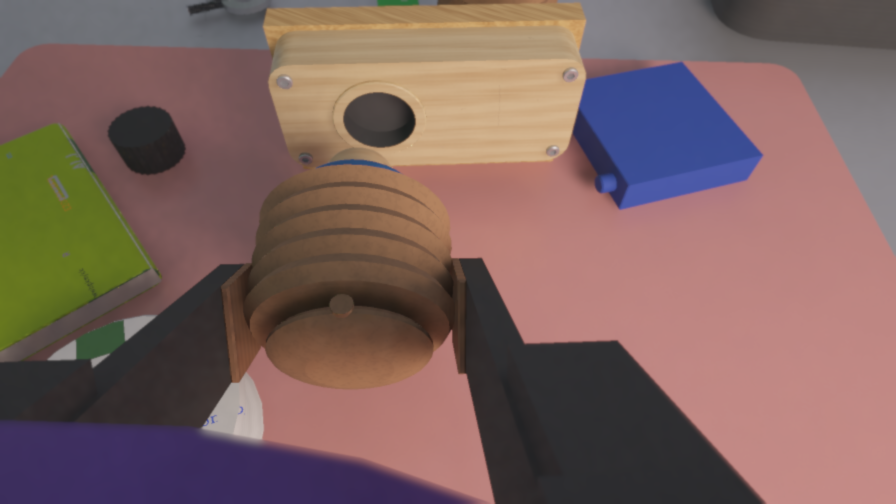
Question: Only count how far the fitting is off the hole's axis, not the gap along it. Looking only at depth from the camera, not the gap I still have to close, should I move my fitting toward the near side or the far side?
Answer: Toward the far side.
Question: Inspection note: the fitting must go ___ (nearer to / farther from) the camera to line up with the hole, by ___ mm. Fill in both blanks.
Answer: Farther from, 2 mm
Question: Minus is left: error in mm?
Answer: -6 mm
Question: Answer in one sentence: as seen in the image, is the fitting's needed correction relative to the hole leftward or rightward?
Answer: Its needed correction is rightward.
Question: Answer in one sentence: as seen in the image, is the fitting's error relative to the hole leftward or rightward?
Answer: Its error is leftward.
